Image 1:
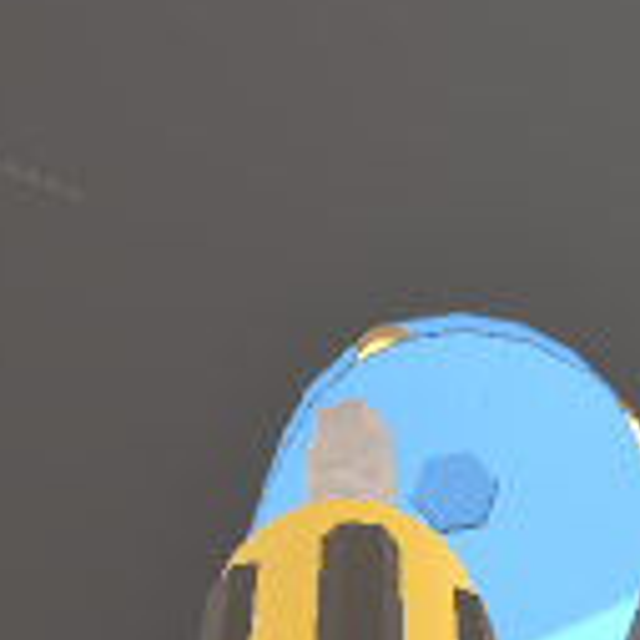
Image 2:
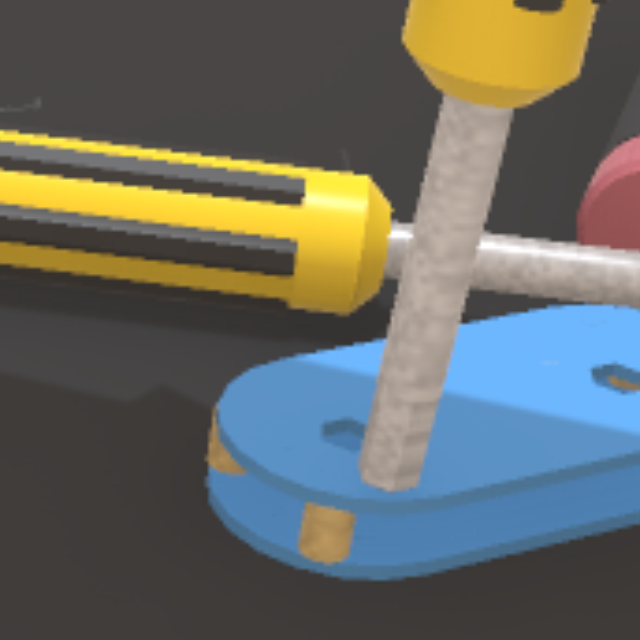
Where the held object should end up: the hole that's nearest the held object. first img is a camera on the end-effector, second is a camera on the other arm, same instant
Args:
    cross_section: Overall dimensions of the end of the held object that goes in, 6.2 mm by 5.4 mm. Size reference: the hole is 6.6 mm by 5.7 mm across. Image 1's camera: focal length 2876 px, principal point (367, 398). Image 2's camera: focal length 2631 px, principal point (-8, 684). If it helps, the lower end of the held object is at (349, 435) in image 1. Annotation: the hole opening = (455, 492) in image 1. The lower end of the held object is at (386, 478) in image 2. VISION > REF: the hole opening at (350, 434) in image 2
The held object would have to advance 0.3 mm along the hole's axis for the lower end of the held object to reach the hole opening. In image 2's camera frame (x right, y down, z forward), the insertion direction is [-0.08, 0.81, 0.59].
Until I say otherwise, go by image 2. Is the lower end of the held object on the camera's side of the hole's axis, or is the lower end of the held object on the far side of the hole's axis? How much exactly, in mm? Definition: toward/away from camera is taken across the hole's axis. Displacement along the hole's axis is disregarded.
Camera's side, 7.8 mm
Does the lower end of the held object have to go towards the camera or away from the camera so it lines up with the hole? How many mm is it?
Away, 7.8 mm
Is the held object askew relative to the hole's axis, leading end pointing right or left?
Left
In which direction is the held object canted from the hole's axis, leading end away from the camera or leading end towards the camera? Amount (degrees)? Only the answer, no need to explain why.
Towards, 1.9°
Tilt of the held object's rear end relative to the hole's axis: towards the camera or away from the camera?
Away
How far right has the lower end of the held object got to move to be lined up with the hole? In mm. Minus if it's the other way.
-4.2
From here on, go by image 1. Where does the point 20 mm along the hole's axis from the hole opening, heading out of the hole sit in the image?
(469, 562)
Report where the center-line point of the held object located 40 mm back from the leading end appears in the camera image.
(345, 612)
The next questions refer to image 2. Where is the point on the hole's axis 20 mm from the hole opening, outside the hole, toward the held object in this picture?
(383, 251)
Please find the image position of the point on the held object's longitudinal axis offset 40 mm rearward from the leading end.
(482, 85)
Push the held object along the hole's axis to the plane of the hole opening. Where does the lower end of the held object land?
(386, 481)
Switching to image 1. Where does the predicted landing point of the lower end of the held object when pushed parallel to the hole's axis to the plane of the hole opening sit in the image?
(349, 434)
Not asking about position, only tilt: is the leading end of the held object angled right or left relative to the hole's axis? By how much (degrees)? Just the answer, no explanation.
Right, 1.1°
